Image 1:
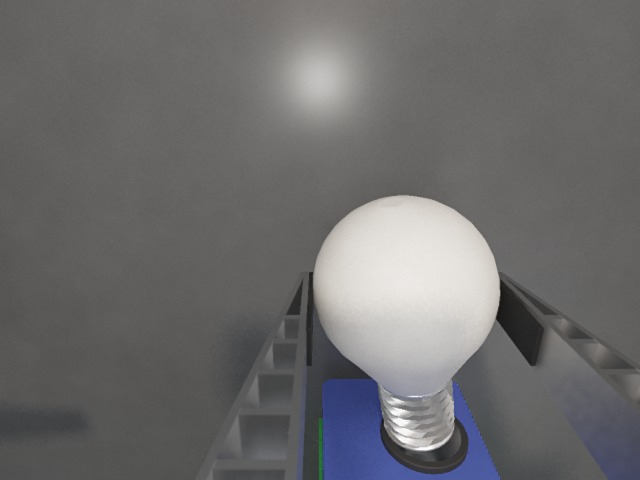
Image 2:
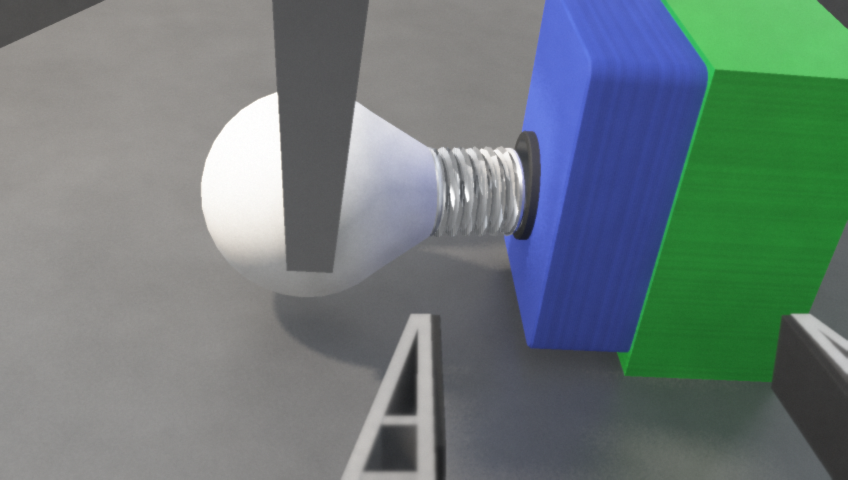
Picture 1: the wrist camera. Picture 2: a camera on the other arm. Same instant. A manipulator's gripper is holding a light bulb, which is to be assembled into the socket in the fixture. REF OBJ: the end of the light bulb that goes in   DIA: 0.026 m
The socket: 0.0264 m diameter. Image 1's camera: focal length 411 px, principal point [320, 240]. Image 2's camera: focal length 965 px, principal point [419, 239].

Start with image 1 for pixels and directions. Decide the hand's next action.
Swing the light bulb's tail end 9° right and 5° away from the camera, pivoting on its leading end. Move the light bulb 2 mm right and 1 mm toward the camera. Then guide it straight in.
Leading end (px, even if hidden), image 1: [419, 423]
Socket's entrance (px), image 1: [423, 430]
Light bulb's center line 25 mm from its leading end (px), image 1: [412, 370]
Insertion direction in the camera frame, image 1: [0.00, 0.93, 0.36]
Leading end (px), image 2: [511, 191]
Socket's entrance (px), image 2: [519, 185]
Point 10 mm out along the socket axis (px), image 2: [484, 183]
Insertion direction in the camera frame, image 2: [0.99, 0.05, 0.10]
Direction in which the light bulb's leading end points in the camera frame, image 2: [0.96, -0.02, 0.26]
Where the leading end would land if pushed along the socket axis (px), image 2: [519, 191]
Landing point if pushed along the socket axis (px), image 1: [418, 428]
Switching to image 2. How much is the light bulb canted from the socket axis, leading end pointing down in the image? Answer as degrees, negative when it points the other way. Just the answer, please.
-4
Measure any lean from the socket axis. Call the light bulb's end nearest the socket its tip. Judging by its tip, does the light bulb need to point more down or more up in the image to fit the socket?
down
